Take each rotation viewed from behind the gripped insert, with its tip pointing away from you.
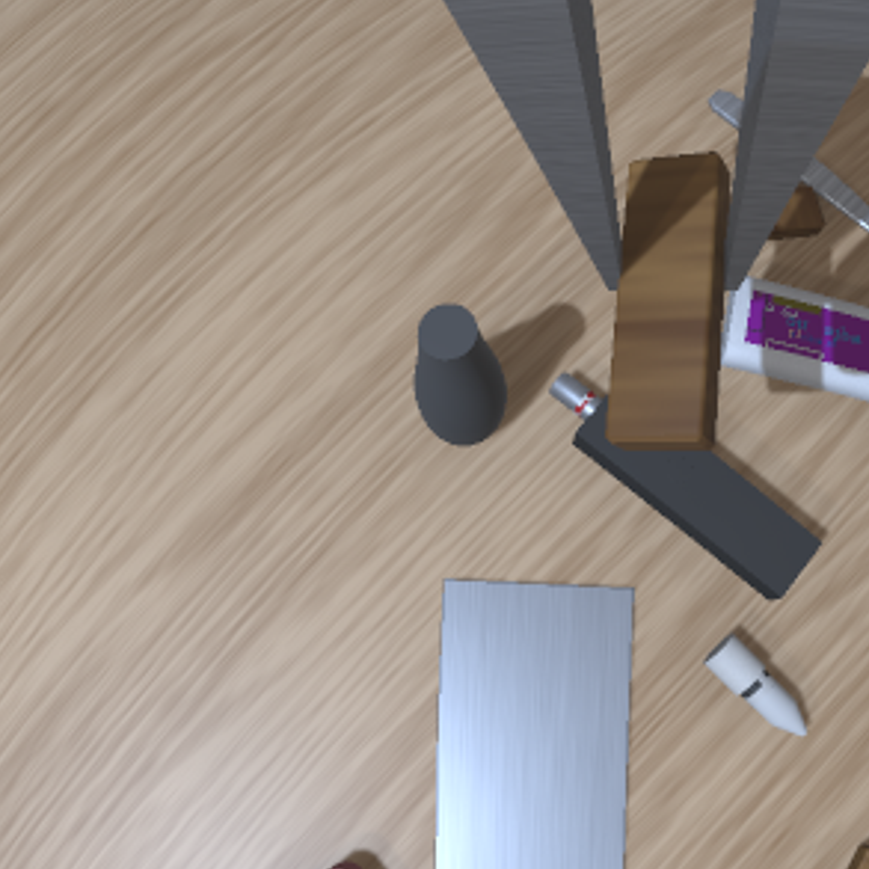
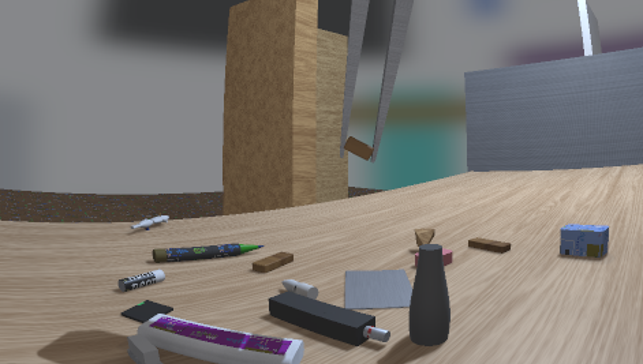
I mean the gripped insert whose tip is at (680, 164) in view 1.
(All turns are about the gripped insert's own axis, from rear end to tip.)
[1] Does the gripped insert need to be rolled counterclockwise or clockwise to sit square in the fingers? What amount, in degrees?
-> clockwise, 19 deg
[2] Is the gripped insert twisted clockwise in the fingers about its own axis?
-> no
